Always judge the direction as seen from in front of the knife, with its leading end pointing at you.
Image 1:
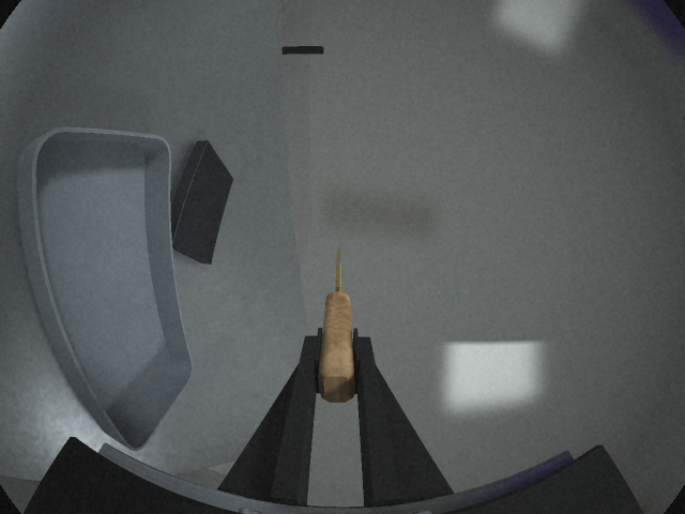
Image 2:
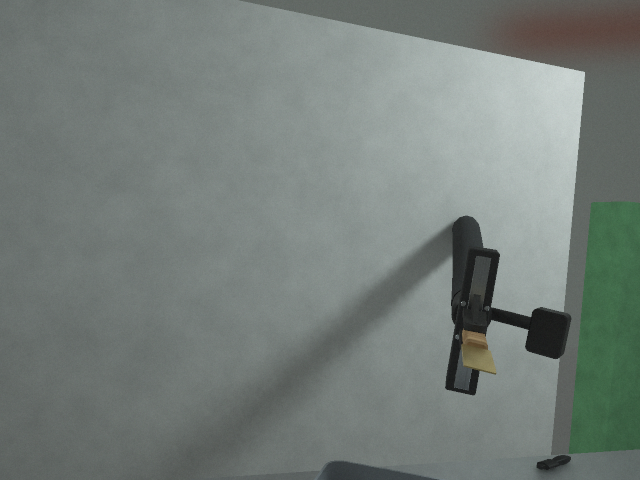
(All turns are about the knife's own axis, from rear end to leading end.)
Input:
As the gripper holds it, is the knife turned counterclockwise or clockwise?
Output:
Clockwise
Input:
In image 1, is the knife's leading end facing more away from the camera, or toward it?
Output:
Away
